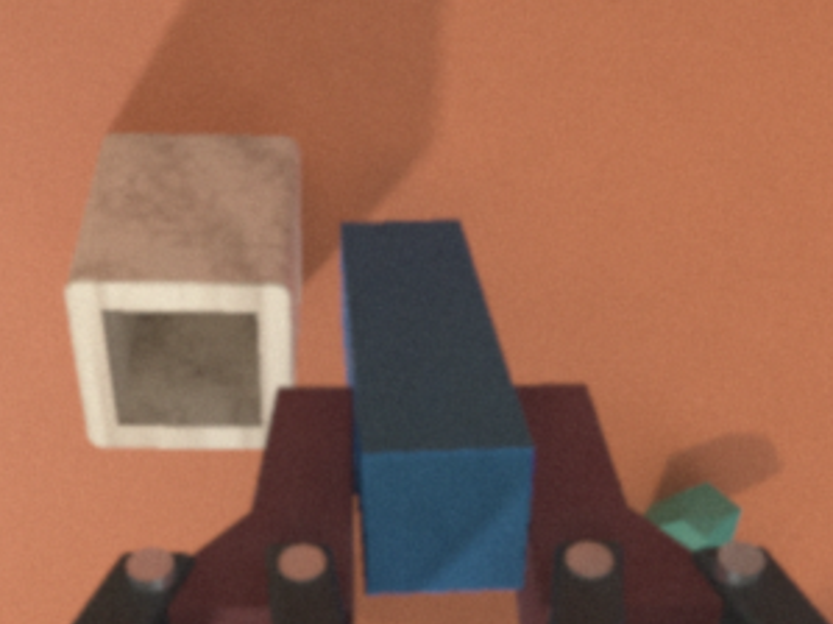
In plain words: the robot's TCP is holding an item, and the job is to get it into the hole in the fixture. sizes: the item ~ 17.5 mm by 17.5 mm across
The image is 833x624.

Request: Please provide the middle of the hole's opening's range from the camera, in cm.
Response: 22.2 cm
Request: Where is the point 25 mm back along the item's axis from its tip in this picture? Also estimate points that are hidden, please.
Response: (413, 347)
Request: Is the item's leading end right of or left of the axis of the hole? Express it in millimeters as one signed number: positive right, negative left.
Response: +32.2
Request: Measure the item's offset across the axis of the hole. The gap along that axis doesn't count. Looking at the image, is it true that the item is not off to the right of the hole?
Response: No
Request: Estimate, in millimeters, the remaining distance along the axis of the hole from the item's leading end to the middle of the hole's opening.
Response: 3.6 mm
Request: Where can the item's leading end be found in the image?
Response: (399, 276)
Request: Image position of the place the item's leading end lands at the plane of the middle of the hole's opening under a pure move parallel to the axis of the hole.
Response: (399, 262)
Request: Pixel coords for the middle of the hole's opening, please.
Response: (184, 371)
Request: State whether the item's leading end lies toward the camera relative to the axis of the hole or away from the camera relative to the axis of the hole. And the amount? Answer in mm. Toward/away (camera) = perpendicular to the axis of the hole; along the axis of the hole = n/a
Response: 23.8 mm toward
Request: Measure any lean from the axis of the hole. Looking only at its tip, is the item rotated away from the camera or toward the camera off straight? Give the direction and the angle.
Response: Away from the camera, 14°
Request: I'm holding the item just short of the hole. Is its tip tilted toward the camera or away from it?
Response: Away from the camera.
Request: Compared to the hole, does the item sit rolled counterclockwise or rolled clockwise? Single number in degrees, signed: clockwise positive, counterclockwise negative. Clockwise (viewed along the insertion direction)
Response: -2
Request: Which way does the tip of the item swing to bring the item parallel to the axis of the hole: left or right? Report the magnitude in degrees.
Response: 1° right
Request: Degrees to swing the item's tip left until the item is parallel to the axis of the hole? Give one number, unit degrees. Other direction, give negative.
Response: -1
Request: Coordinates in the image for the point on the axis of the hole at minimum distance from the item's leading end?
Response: (183, 385)
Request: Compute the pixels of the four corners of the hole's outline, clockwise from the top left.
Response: (100, 309), (257, 311), (262, 428), (117, 426)
